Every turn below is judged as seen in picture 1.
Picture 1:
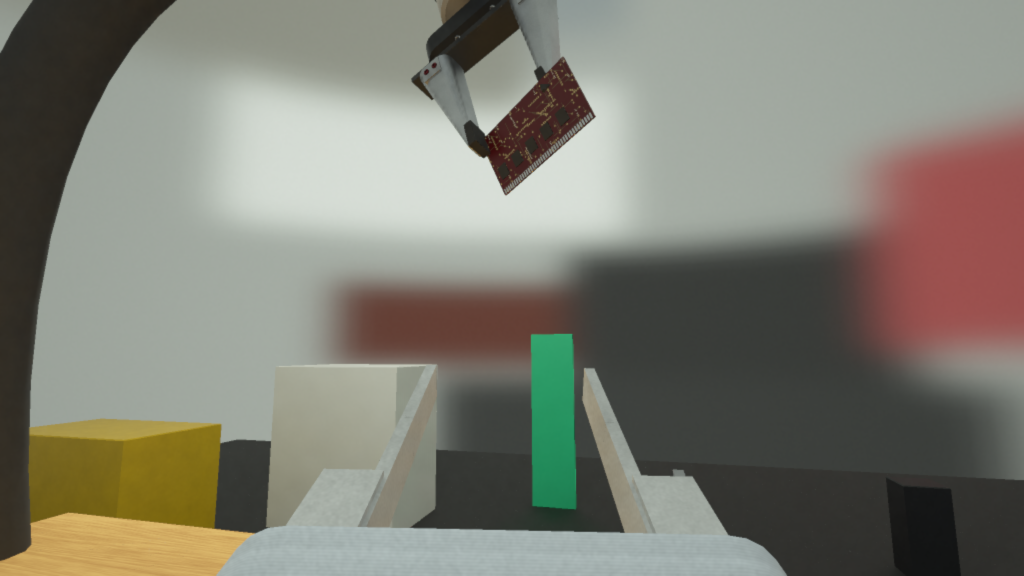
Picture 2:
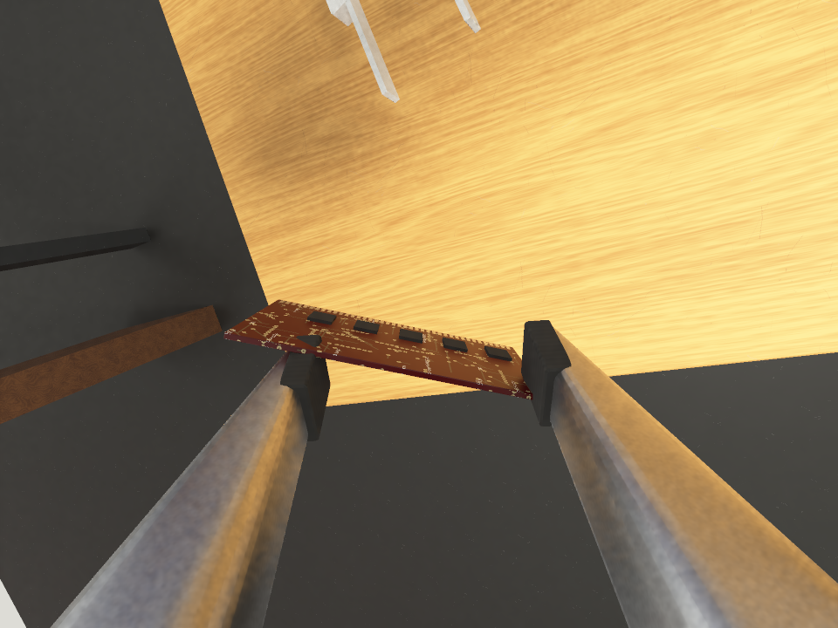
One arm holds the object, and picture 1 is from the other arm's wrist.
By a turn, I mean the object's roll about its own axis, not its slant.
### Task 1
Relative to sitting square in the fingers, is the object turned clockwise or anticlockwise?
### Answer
anticlockwise
